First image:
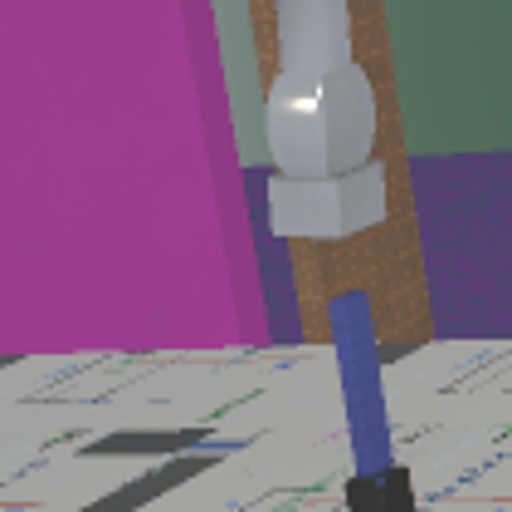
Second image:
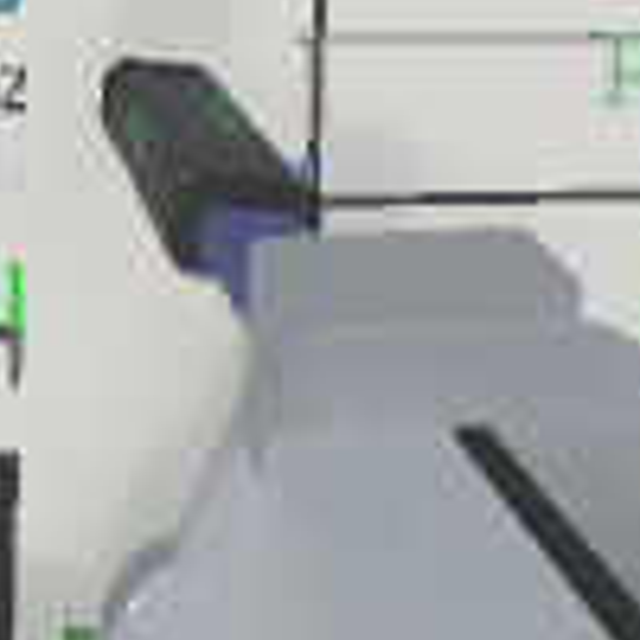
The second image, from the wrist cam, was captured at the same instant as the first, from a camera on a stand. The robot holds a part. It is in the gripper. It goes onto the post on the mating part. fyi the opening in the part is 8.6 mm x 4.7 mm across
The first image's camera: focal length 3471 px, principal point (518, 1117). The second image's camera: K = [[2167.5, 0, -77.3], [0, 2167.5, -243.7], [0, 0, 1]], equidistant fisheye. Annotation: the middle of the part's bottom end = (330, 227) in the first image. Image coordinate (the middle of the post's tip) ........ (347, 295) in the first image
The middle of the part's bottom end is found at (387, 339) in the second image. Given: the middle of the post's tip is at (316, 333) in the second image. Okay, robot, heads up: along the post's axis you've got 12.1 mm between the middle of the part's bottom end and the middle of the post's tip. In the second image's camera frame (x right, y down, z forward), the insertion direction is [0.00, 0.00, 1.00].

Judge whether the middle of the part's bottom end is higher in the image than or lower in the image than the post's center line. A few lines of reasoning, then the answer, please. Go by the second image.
Leading end at (387, 339), post at (316, 333)
Gap along the axis ≈ 12.1 mm
Pushed straight on, it lands at (351, 294)
Its miss has a component of 37.8 px up in the image
Scale that way ≈ 13.54 px/mm
Offset = 37.8 / 13.54 = 2.8 mm
=> higher

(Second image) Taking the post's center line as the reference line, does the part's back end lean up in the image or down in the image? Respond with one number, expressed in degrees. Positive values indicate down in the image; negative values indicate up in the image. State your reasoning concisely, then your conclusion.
Leading end at (387, 339)
10 mm back along its center line: (425, 393)
If it were straight, that would be at (421, 381)
The difference has a component of 11.8 px down in the image
At about 15.54 px/mm, that's 11.8 / 15.54 = 0.8 mm
Its back end leans asin(0.8 / 10) = 5° that way, so its leading end points up in the image
=> 5

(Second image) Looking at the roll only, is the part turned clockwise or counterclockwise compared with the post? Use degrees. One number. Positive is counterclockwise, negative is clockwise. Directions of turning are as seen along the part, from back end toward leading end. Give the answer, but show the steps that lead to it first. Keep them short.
Across its leading end, its midline runs from (245, 345) to (525, 332)
Matched to the post, that would run from (246, 331) to (523, 345)
So it's rolled about 6° counterclockwise
=> 6

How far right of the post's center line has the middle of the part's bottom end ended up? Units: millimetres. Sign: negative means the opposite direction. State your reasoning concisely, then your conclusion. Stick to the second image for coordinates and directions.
Leading end at (387, 339), post at (316, 333)
Gap along the axis ≈ 12.1 mm
Pushed straight on, it lands at (351, 294)
Its miss has a component of 34.5 px right
Scale that way ≈ 13.82 px/mm
Offset = 34.5 / 13.82 = 2.5 mm
=> 2.5

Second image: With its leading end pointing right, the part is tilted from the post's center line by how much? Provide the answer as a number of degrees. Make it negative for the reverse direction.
-2
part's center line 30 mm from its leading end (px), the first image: (316, 61)
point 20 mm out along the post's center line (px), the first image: (329, 187)
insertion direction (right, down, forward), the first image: [0.14, 0.90, 0.42]
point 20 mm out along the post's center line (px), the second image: (372, 416)
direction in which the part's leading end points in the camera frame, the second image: [-0.03, -0.08, 1.00]
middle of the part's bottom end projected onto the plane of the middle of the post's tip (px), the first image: (340, 292)
